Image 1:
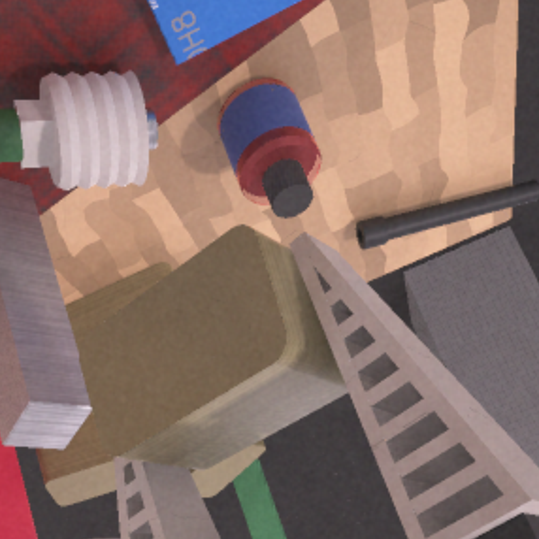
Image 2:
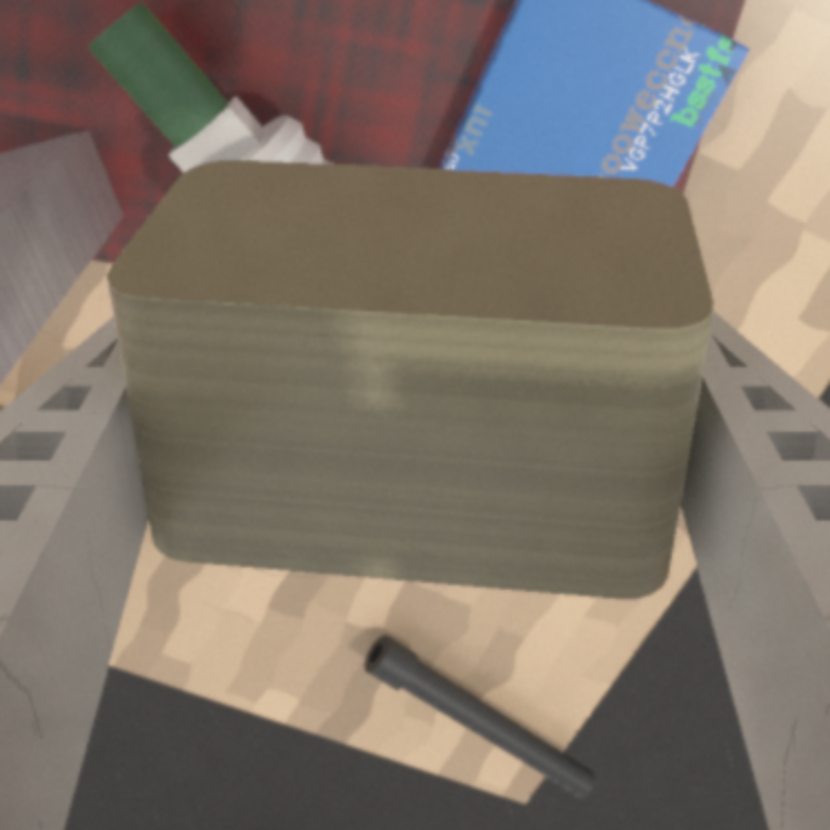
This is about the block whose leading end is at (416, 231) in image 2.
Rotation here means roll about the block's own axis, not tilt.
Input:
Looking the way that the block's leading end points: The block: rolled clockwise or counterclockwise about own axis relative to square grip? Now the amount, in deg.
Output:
Counterclockwise, 7°
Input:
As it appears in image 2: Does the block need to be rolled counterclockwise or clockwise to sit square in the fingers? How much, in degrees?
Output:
Counterclockwise, 7°
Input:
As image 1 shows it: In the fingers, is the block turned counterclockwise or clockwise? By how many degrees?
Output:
Clockwise, 7°
